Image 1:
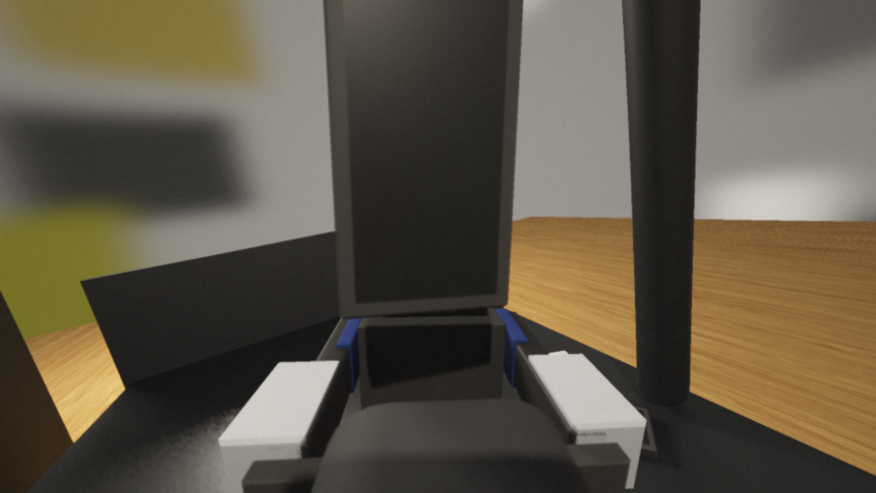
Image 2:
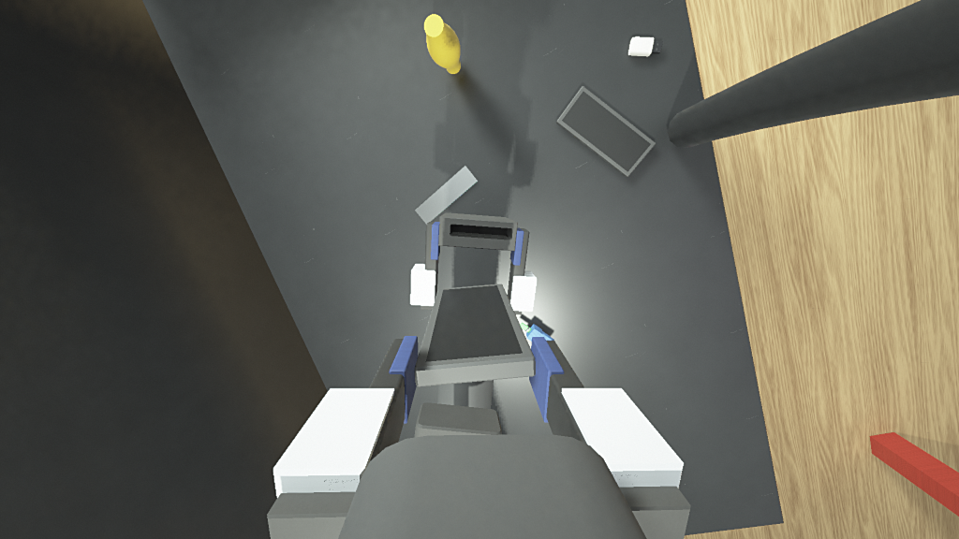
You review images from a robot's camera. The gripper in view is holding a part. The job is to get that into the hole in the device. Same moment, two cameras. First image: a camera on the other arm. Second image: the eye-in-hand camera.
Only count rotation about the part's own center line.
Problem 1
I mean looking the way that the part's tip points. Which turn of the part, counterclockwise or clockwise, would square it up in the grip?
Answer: clockwise
